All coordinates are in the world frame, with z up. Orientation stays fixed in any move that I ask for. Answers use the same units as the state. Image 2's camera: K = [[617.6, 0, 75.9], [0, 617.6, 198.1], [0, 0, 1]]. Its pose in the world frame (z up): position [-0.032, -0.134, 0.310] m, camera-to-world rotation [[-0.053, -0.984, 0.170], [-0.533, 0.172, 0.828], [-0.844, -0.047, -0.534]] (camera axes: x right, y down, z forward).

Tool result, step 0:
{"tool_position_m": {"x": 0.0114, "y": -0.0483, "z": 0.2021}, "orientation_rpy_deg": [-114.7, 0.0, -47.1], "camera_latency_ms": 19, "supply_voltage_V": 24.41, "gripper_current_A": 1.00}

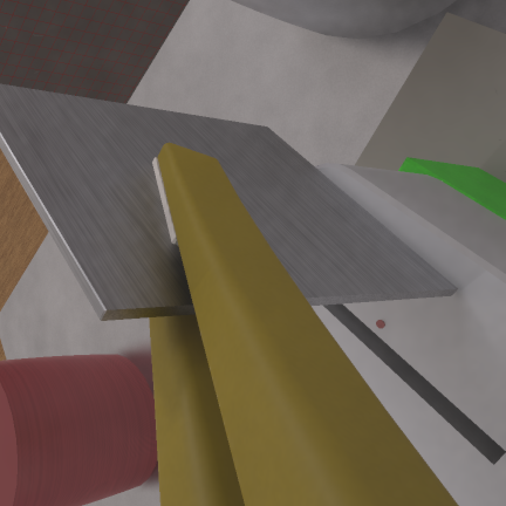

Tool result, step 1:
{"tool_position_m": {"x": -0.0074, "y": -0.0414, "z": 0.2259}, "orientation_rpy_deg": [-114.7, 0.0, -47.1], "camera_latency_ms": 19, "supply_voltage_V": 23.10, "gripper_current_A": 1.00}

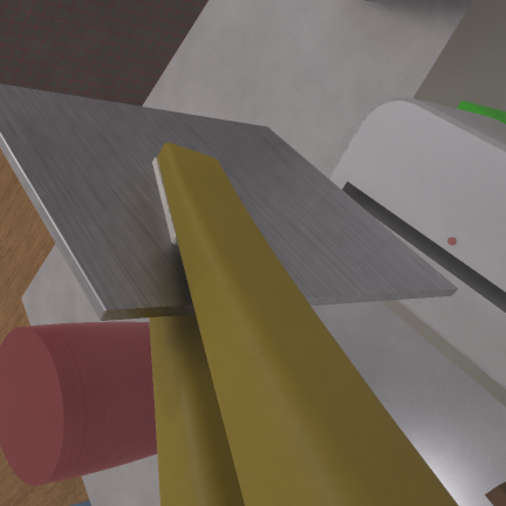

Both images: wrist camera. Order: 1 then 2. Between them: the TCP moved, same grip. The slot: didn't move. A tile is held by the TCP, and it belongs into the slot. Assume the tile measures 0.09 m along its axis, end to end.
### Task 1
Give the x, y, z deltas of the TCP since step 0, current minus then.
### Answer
{"x": -0.0188, "y": 0.0069, "z": 0.0238}
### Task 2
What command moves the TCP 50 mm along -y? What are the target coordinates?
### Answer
{"x": -0.0074, "y": -0.0914, "z": 0.2259}
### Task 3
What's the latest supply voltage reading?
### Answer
23.10 V
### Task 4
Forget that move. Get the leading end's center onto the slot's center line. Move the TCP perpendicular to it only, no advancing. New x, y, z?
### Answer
{"x": -0.0223, "y": -0.0490, "z": 0.2259}
